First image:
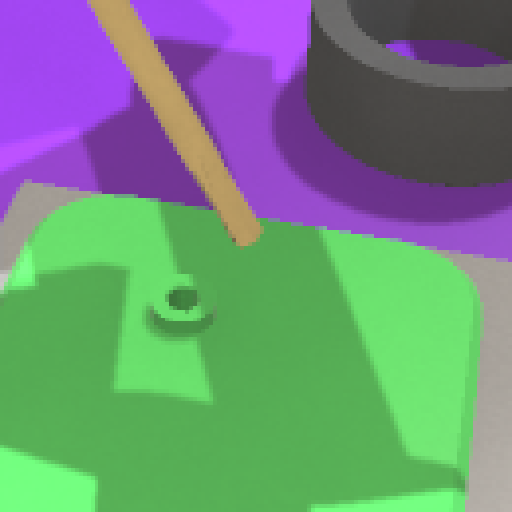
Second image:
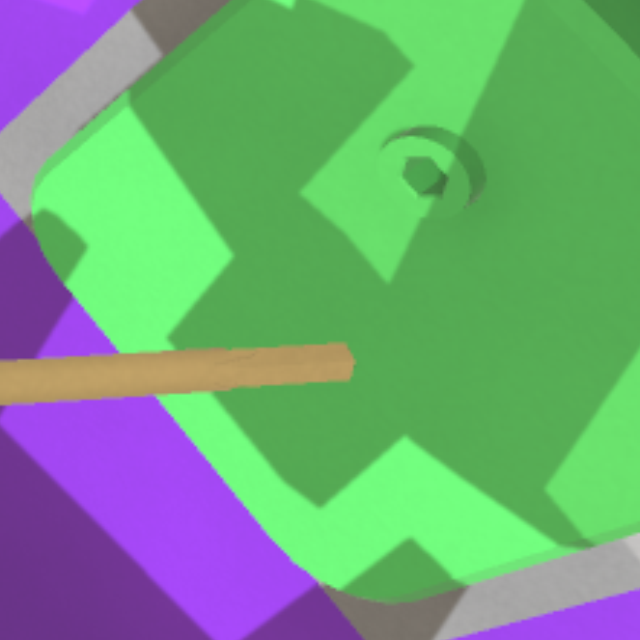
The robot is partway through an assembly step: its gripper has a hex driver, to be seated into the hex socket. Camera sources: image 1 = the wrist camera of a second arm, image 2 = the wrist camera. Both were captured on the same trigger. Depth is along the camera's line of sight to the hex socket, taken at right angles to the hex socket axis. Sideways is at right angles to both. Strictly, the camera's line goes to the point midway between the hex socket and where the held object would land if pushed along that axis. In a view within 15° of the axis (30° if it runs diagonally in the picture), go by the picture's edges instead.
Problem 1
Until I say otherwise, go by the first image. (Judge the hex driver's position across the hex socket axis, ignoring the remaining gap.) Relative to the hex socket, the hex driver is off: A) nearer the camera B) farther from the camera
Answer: A
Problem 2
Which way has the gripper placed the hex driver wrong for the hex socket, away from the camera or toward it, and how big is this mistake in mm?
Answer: Toward the camera, 5.9 mm.
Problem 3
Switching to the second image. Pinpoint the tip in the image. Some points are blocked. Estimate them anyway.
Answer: [342, 361]
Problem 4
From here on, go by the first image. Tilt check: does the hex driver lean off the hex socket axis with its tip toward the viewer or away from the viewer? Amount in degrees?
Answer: 3.7 degrees toward
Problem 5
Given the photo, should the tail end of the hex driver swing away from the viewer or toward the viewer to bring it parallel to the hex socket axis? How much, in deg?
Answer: 3.7 degrees toward
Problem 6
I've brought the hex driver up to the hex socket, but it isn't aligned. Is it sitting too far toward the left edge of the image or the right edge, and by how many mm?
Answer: The right edge, 6.5 mm
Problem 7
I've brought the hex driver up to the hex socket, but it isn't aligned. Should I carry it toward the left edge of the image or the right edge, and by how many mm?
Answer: The left edge, 6.5 mm
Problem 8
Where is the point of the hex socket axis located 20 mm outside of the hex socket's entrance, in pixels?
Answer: [184, 149]
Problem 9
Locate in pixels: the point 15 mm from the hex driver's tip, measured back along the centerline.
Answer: [180, 121]
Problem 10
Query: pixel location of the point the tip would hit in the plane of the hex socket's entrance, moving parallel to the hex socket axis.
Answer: [244, 339]
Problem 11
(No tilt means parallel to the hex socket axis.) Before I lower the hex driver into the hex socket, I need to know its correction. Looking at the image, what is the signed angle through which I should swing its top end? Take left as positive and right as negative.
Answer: -27.1°
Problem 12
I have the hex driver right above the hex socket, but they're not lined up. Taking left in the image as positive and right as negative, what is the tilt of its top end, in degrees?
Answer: 27.1°
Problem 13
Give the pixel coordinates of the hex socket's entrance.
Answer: [183, 297]
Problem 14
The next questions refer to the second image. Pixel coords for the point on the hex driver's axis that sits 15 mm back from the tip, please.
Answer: [162, 372]
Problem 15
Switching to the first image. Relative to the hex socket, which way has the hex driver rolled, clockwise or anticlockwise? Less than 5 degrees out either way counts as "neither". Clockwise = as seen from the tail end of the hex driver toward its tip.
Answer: anticlockwise
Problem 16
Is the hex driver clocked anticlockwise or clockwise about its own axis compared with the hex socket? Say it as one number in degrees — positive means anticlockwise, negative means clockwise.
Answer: 13.0
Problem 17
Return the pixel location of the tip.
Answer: [248, 237]
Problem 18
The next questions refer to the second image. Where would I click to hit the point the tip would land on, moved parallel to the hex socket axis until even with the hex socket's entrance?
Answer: [451, 278]
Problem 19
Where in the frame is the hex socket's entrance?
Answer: [422, 178]
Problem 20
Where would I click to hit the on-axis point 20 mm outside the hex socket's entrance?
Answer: [260, 295]
